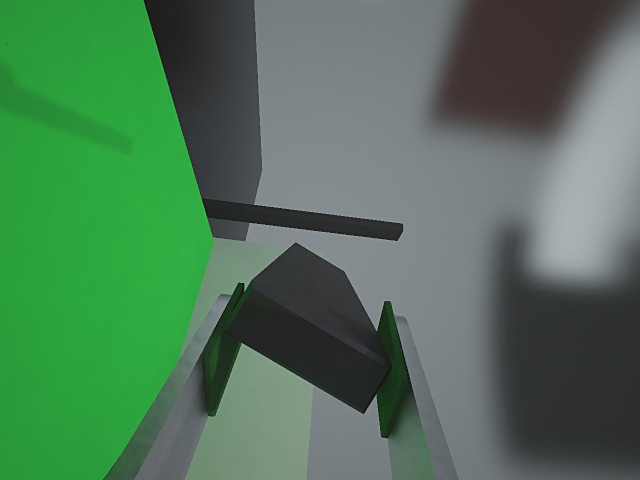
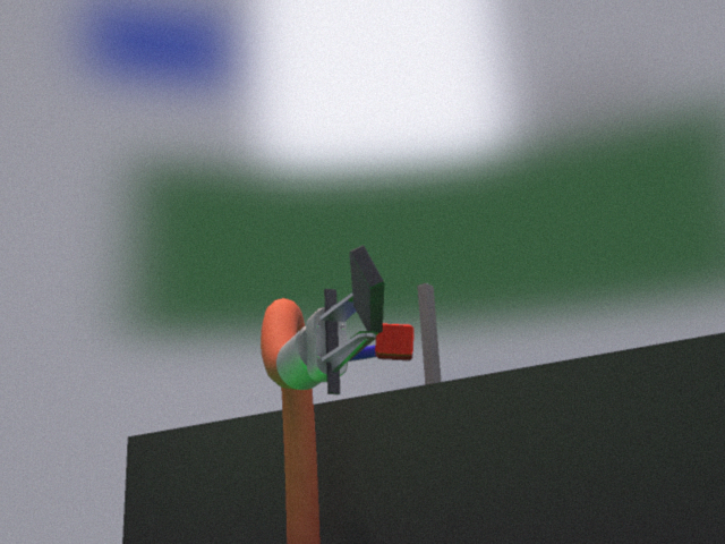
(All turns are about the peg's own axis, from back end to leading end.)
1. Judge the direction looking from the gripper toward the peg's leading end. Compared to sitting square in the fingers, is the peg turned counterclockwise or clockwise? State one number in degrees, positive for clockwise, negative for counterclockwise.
+24
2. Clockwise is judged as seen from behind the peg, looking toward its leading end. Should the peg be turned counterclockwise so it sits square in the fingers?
Yes
